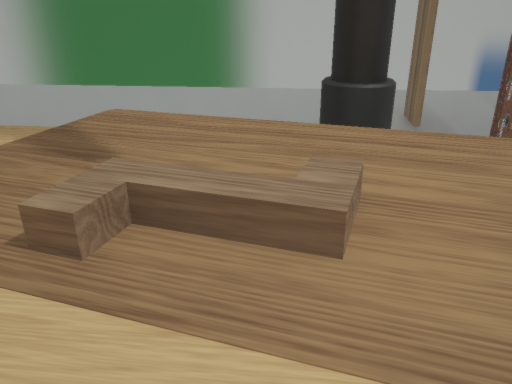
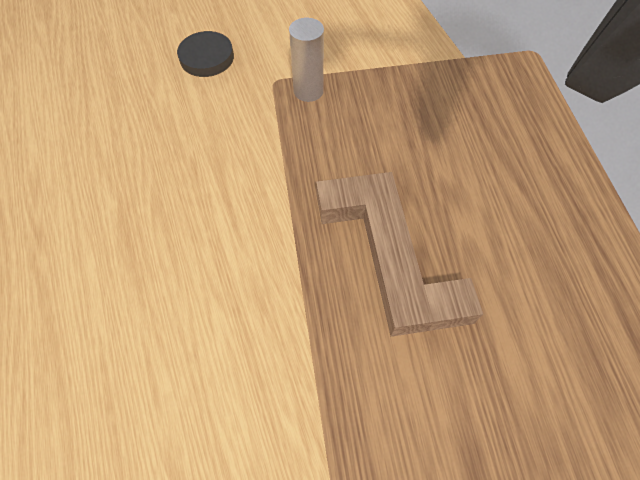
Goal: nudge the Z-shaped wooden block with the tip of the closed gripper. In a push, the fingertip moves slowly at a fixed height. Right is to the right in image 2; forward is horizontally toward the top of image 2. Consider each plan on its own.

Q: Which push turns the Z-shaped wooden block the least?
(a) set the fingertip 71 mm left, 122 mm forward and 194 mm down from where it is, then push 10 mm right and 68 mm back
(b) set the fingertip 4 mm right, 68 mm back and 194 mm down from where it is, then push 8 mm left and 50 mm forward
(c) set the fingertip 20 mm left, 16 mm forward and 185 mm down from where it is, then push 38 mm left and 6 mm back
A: (a)

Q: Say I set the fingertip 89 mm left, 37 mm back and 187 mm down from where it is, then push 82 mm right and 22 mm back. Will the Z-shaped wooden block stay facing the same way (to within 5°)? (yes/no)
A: no

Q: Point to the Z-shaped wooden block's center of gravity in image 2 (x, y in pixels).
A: (391, 249)
